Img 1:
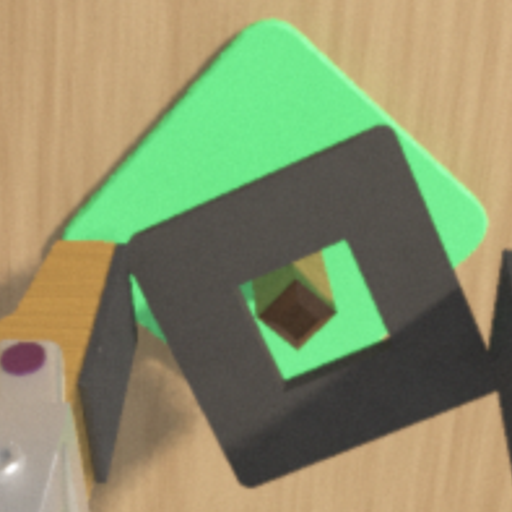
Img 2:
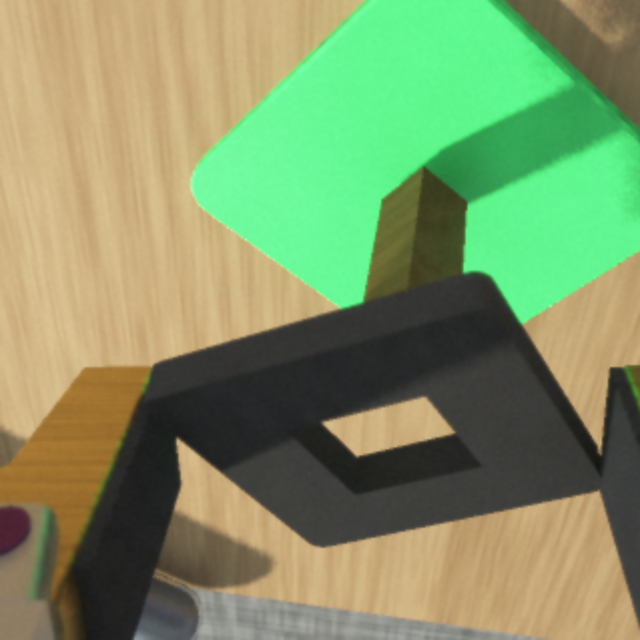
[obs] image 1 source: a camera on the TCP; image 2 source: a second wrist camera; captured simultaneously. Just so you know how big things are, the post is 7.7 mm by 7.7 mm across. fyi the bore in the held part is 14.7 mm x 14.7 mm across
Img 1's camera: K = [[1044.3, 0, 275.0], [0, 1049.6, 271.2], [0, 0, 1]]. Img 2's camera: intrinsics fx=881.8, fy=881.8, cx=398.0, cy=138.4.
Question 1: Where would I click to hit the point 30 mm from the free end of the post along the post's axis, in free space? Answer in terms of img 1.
[321, 452]
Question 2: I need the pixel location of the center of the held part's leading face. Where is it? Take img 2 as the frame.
[387, 409]
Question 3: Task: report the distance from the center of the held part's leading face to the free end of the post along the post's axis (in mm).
5.5 mm
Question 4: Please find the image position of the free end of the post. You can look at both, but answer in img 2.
[407, 339]
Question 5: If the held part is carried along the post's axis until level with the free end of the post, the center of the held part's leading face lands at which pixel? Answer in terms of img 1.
[309, 288]
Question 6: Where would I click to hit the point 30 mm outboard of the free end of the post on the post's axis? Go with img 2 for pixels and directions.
[371, 629]
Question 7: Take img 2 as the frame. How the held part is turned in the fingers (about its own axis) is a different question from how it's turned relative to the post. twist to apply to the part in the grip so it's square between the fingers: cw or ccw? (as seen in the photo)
cw
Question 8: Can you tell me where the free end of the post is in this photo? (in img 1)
[297, 321]
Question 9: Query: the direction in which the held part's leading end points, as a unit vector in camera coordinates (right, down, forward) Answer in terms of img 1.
[0.04, -0.29, 0.96]
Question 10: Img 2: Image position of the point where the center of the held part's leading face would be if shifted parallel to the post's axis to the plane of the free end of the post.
[393, 368]
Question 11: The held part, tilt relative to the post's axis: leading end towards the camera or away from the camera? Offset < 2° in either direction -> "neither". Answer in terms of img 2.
Towards
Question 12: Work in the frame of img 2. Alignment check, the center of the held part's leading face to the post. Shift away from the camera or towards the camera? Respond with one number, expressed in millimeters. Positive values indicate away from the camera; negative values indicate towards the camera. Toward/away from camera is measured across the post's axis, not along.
-4.9
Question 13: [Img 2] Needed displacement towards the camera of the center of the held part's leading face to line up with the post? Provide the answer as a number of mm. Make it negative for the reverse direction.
+4.9
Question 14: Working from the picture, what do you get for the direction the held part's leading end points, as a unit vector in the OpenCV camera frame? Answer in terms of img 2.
[0.00, -0.67, 0.74]
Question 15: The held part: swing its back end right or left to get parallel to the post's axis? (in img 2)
Left
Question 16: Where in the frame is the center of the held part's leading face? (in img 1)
[313, 306]
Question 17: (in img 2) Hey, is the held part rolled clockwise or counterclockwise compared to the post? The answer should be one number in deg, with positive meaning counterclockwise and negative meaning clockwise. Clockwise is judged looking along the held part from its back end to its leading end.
-22.5
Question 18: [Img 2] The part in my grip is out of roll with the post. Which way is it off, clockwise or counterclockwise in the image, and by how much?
Clockwise, by 22.5°.
